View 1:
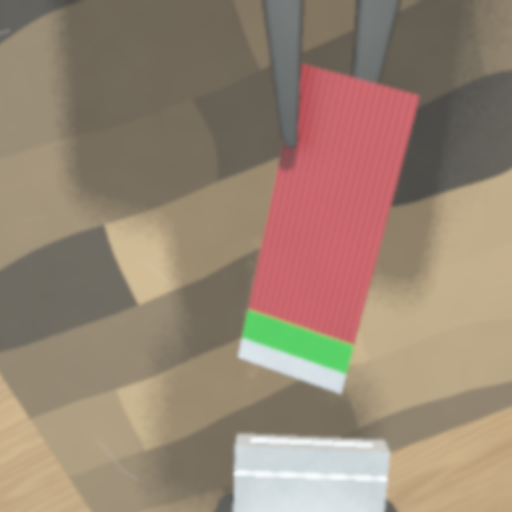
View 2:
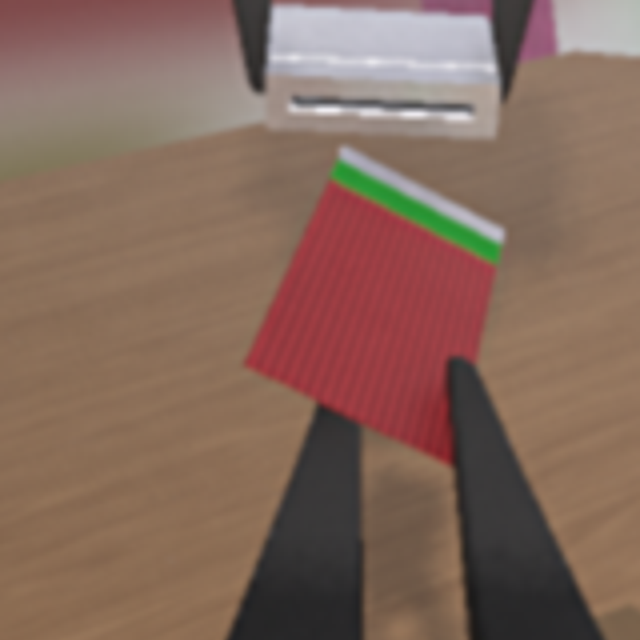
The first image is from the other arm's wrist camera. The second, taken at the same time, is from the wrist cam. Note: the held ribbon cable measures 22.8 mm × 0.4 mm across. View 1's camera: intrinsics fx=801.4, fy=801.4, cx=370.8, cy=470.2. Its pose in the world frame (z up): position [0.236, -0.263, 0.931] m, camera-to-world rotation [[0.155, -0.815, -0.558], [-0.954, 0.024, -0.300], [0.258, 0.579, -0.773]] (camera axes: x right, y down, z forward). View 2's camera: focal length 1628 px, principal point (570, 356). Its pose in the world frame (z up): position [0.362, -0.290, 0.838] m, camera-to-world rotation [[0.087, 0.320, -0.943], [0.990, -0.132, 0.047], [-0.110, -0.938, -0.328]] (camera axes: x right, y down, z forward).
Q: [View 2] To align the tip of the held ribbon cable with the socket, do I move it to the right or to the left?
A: Left

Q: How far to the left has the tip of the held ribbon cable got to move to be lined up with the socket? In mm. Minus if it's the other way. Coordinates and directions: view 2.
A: 4.6

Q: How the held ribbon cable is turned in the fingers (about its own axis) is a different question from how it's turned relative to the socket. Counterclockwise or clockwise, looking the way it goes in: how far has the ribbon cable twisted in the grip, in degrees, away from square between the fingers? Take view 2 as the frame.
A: clockwise, 24 degrees

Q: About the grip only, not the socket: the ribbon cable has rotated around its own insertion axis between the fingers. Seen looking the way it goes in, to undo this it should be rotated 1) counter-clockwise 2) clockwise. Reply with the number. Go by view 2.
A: 1

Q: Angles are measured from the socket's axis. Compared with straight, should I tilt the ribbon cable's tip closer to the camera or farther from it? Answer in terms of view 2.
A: Closer to the camera.

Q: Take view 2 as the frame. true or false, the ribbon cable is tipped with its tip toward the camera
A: false

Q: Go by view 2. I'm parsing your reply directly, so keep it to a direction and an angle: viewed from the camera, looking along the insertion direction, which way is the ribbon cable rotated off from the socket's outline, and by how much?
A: clockwise 23°

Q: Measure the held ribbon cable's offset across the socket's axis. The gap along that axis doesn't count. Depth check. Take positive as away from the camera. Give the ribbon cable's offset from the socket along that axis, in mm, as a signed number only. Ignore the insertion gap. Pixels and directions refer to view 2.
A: +6.0

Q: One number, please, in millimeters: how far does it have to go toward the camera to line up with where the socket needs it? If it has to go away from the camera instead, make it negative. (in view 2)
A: +6.0 mm
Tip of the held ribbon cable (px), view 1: (289, 374)
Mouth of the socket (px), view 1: (312, 443)
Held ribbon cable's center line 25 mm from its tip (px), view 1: (318, 250)
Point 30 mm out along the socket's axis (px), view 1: (321, 290)
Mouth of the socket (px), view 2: (383, 107)
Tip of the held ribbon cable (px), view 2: (424, 190)
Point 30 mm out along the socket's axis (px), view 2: (388, 218)
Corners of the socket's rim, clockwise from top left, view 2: (291, 97), (474, 106), (473, 116), (290, 107)
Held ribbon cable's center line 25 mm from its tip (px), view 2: (395, 278)
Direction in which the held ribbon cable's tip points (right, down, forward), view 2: [0.05, -0.49, 0.87]
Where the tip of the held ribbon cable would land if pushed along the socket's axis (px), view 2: (420, 146)
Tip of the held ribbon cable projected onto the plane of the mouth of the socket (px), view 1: (286, 433)
